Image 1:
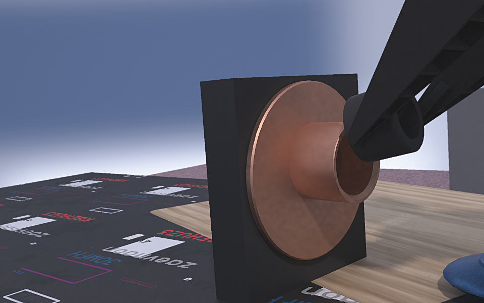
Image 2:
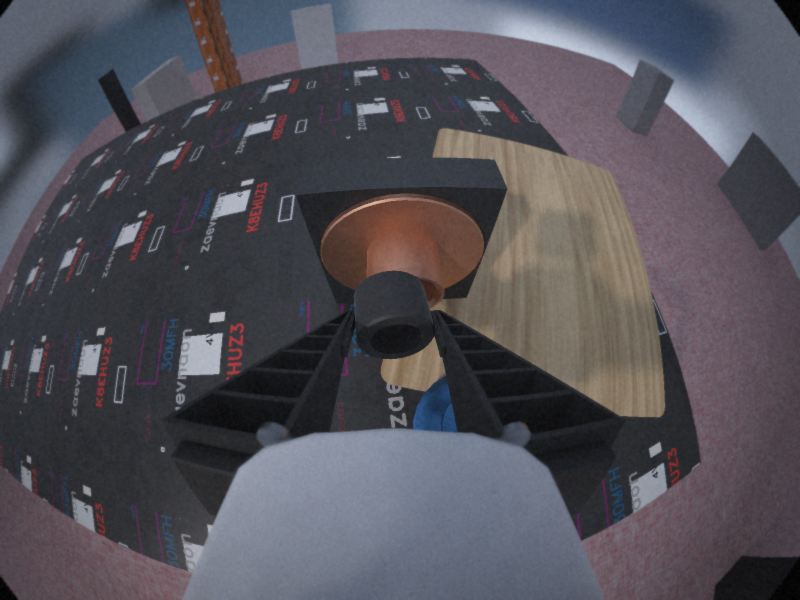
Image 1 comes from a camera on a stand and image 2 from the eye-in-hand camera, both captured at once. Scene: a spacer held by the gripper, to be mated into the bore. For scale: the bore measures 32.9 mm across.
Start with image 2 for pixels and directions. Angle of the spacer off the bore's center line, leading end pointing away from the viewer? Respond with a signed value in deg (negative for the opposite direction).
13
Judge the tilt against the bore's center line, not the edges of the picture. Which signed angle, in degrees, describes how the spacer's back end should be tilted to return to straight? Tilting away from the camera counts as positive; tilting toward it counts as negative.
+13°
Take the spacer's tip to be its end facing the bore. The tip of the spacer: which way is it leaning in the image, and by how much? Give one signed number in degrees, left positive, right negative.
6°
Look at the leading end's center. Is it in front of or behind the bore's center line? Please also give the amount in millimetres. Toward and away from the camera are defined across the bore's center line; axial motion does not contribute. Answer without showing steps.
in front, 17.6 mm
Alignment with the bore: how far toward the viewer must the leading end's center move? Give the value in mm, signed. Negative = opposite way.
-17.6
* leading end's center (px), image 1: [362, 129]
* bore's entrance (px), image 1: [358, 162]
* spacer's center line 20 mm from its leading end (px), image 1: [400, 118]
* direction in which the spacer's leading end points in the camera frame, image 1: [-0.74, 0.22, 0.64]
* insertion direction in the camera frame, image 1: [-0.70, -0.02, 0.71]
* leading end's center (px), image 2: [389, 296]
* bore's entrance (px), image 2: [405, 297]
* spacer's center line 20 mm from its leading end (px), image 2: [395, 332]
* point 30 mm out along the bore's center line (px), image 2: [408, 352]
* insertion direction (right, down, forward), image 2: [-0.04, -0.88, 0.48]
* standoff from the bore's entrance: 8.7 mm
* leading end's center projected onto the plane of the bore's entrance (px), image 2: [388, 280]
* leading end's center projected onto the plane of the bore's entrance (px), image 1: [346, 129]
